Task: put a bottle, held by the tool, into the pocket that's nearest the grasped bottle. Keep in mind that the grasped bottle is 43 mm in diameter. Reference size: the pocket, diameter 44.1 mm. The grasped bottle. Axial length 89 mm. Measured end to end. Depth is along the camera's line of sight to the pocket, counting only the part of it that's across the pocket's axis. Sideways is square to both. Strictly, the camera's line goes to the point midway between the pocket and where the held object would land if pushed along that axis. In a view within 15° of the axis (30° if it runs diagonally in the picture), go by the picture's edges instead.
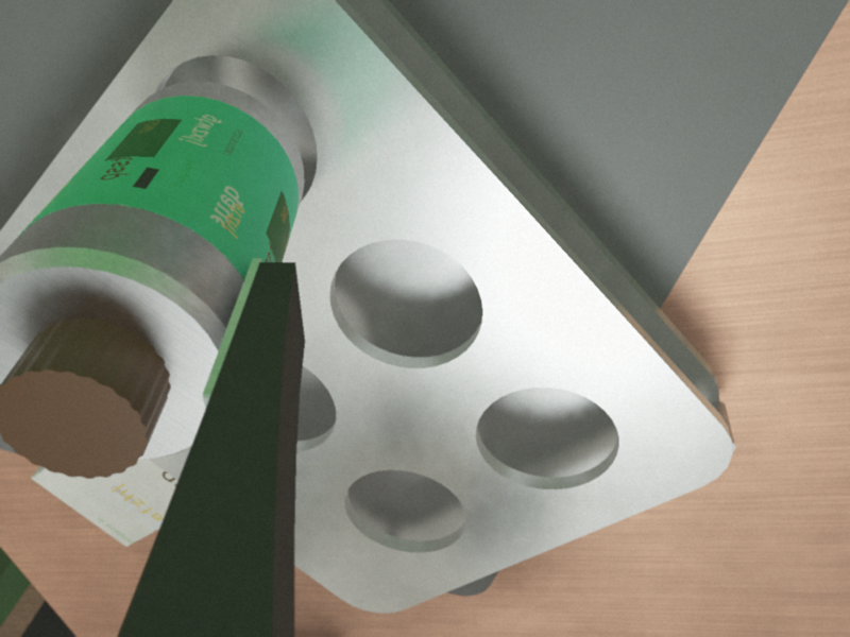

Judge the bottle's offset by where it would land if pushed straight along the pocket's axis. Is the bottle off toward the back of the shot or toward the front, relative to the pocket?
Toward the back

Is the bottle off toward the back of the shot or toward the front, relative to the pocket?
Toward the back

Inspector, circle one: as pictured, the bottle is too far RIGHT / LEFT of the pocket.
Right

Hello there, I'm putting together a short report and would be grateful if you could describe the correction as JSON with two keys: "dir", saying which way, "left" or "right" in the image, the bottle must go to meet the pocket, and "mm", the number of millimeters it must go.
{"dir": "left", "mm": 1}

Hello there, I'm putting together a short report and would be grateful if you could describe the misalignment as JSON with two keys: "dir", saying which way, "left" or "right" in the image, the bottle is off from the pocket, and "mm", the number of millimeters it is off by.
{"dir": "right", "mm": 1}

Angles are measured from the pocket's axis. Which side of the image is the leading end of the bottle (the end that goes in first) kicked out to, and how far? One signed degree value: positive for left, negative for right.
7°

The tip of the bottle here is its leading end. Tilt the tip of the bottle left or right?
Right
